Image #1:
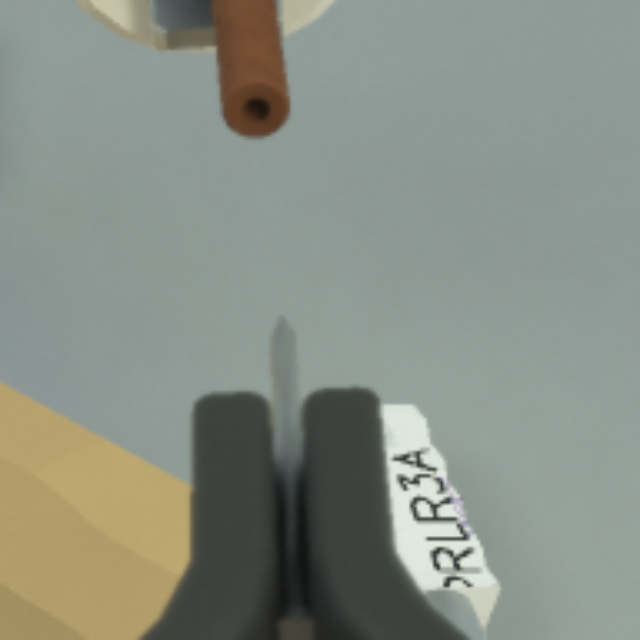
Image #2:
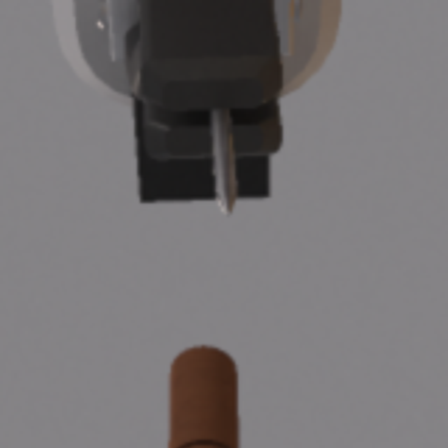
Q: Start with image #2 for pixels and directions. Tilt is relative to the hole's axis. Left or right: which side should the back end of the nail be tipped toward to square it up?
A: Right
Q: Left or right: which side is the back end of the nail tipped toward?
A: Left
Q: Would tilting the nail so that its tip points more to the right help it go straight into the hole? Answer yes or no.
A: no
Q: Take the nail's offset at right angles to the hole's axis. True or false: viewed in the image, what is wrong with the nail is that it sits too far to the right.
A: True
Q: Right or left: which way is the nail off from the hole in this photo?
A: It's off to the right.
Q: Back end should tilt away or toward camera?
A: away
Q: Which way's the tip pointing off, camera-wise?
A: Away from the camera.
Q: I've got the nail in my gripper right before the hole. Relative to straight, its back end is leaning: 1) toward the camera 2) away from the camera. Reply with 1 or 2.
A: 1
